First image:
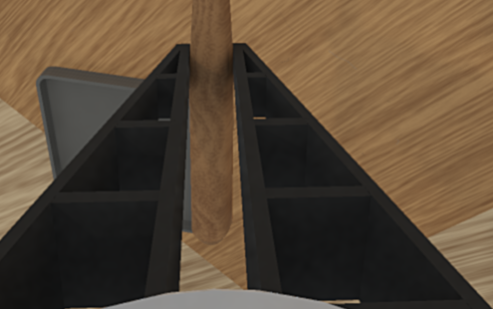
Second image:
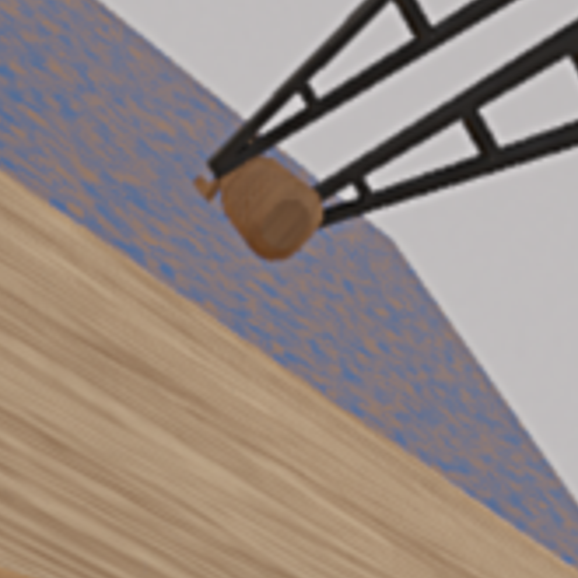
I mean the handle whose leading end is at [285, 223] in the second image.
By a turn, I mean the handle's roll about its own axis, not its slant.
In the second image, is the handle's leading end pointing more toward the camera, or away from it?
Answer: toward
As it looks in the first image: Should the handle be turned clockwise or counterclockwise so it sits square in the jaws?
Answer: counterclockwise
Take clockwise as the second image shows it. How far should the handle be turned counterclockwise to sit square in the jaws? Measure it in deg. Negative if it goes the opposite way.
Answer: -17
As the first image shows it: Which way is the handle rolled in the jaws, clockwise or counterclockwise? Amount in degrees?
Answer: 17° clockwise
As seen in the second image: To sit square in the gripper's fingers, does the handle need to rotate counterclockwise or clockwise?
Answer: clockwise
